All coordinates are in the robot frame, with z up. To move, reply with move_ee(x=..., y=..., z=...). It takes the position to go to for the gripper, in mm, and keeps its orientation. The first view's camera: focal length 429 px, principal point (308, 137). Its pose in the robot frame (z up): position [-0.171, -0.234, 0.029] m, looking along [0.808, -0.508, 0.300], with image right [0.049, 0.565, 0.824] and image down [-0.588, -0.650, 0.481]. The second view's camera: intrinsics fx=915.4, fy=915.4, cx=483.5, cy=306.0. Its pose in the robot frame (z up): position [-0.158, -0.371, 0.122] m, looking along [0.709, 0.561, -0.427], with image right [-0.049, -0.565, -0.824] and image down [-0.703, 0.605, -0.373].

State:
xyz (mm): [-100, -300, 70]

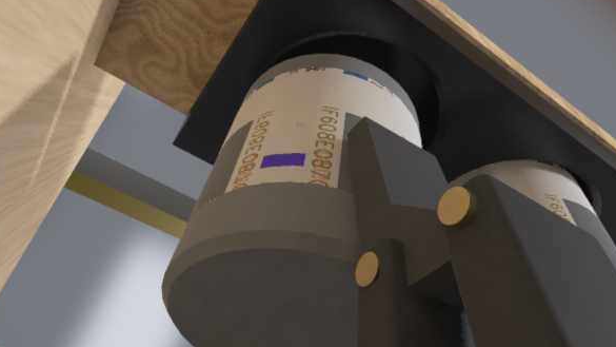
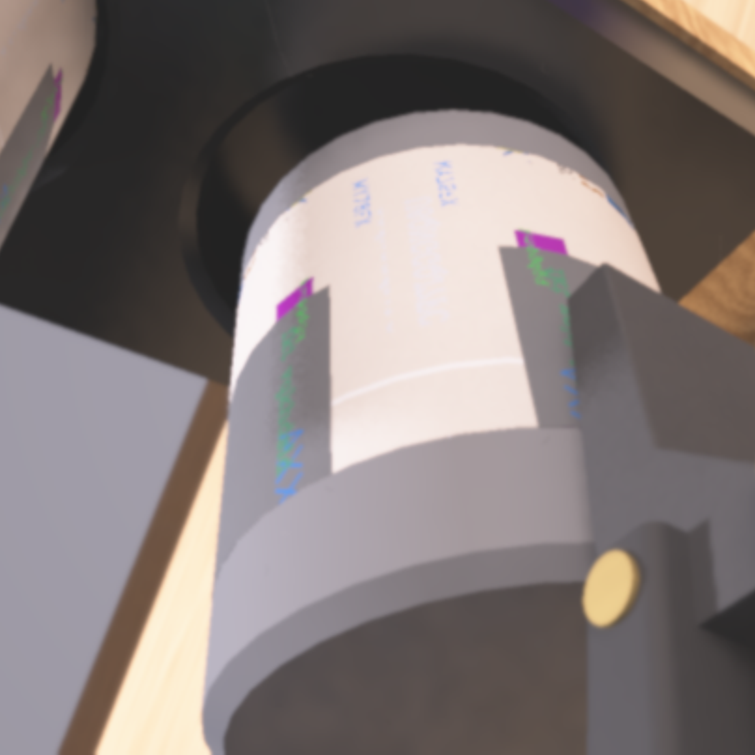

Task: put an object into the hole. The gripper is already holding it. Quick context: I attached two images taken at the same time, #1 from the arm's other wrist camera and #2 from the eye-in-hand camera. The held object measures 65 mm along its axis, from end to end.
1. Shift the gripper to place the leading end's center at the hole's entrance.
move_ee(x=-96, y=-297, z=74)
